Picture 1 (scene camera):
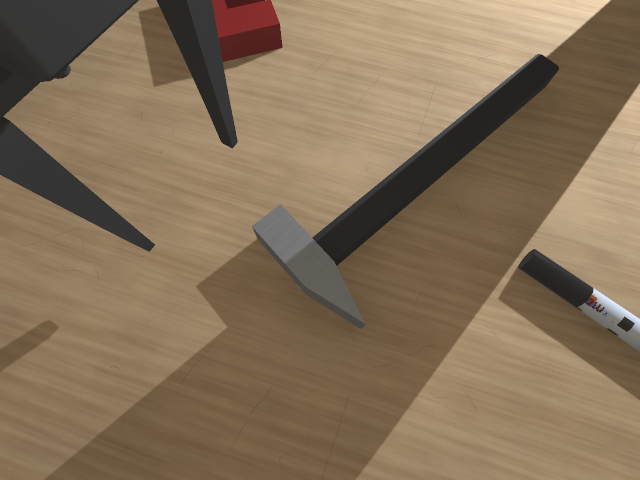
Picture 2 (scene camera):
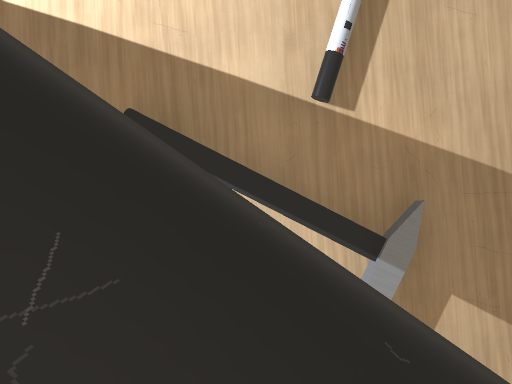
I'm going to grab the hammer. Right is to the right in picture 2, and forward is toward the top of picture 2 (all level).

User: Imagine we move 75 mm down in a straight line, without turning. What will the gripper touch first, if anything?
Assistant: The table
